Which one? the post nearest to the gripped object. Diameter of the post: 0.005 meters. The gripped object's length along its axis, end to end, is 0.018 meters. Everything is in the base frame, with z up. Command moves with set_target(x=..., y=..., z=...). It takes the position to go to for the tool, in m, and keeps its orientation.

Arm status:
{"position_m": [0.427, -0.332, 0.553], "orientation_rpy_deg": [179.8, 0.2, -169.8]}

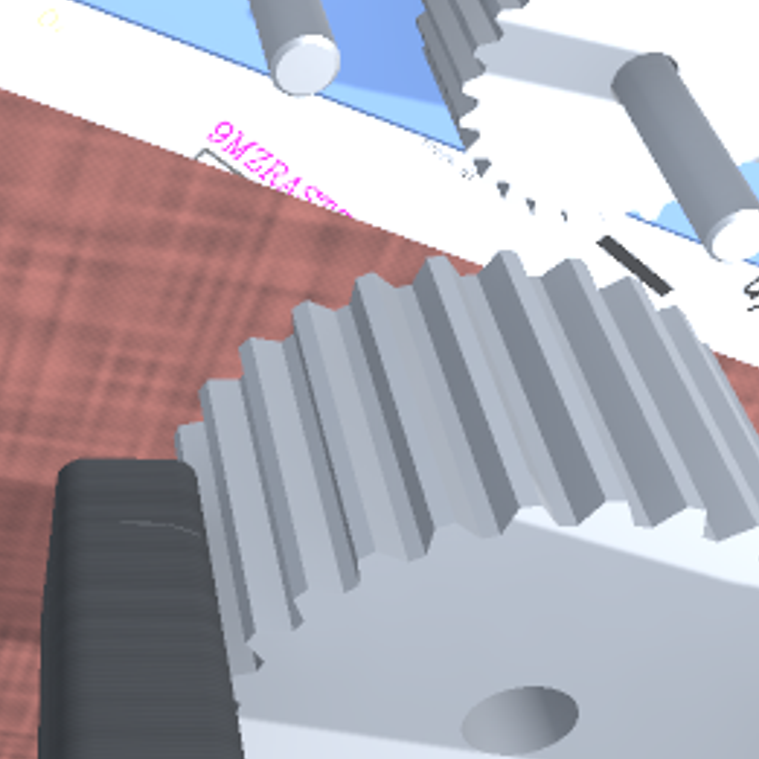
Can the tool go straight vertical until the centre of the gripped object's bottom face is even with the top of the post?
set_target(x=0.427, y=-0.332, z=0.518)
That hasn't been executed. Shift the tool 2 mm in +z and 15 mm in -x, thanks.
set_target(x=0.412, y=-0.332, z=0.555)
